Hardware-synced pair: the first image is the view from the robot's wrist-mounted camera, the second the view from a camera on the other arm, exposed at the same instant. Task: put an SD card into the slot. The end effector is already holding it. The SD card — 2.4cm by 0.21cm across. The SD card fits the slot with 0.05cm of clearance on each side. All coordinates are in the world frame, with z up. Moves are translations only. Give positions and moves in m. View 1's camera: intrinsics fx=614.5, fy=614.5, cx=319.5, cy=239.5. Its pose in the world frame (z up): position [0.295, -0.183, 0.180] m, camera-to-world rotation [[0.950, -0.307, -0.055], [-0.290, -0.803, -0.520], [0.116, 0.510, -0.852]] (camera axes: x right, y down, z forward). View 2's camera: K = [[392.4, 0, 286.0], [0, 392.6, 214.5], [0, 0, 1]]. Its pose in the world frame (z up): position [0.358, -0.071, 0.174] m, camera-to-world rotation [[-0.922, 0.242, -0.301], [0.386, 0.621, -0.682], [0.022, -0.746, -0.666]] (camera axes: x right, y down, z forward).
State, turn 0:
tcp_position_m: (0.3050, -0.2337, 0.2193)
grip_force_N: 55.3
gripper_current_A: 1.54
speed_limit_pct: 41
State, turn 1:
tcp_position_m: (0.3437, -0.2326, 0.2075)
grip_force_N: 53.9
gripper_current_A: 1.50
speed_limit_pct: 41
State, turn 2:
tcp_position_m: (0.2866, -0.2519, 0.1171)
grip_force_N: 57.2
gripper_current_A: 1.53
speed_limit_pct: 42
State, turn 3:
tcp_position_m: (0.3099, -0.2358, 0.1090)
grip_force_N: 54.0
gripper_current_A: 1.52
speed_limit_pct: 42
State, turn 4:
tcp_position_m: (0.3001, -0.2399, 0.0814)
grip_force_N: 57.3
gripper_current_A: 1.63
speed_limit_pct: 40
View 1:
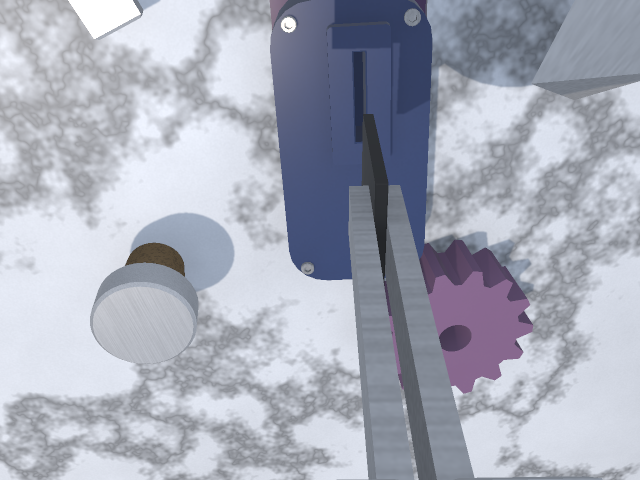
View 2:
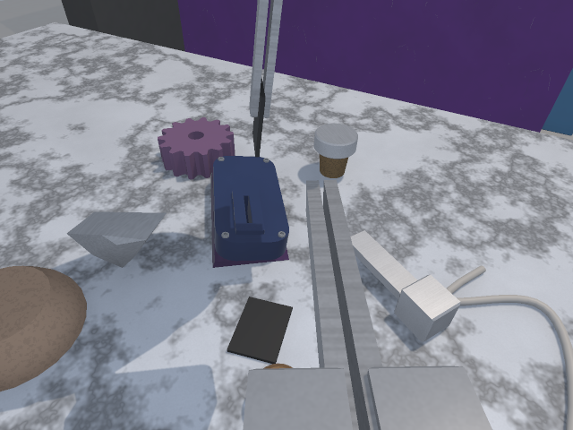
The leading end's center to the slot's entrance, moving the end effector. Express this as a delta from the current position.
(0.0060, -0.0009, -0.0429)
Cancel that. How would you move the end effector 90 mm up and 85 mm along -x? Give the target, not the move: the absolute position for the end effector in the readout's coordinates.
(0.2151, -0.2399, 0.1714)
